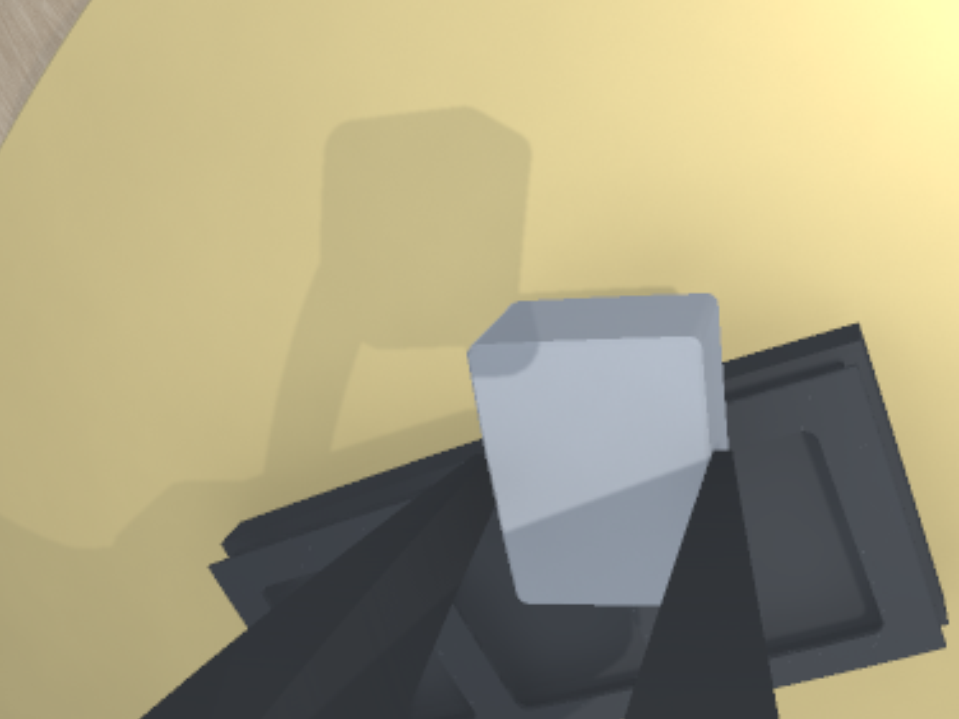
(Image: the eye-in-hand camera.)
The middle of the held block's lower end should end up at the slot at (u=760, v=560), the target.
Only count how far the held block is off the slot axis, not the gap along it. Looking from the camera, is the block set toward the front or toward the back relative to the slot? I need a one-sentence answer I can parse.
It is set toward the front.
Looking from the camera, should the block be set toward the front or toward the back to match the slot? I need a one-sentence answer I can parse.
It should be set toward the back.
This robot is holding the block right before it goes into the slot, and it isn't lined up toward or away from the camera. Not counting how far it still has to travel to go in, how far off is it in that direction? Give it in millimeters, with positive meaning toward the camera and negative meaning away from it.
+28.2 mm
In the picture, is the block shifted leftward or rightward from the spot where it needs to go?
It's shifted leftward.
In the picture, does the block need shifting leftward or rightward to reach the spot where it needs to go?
It needs shifting rightward.
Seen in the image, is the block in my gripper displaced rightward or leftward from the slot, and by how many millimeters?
Leftward, 33.2 mm
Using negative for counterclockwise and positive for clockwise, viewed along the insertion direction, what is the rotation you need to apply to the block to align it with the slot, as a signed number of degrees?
-16°
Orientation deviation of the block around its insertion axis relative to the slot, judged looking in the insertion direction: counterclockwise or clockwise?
clockwise
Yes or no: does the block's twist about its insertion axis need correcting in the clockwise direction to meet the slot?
No
